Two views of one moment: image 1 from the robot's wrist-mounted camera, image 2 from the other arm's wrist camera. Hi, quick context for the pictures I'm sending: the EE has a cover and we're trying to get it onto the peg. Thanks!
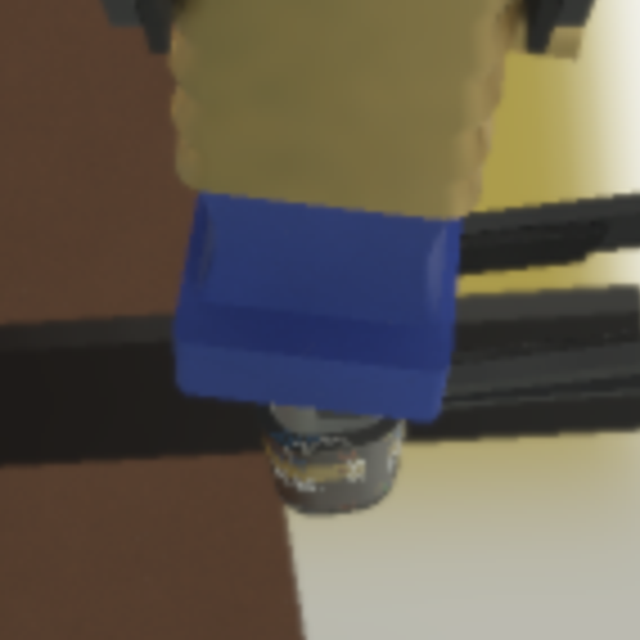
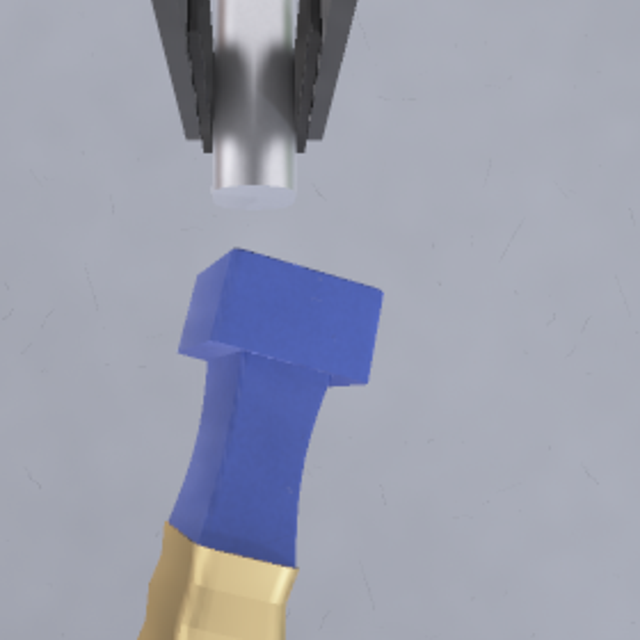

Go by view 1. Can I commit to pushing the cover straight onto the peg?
Not yet. Swing the cover's tail end 3° left and 14° down in the image, pivoting on its leading end. Roll it 14° counterclockwise, as seen from its tail end. Shift the cover 1 mm right and 5 mm up in the image. Then slide it straight on.
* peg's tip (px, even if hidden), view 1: [327, 298]
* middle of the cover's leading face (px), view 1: [318, 313]
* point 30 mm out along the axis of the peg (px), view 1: [324, 233]
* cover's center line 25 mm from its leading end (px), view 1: [327, 205]
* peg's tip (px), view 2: [254, 198]
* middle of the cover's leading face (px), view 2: [283, 282]
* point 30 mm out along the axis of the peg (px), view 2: [253, 395]
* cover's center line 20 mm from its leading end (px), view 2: [254, 413]
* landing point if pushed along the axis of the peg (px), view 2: [282, 200]
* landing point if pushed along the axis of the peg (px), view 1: [320, 337]
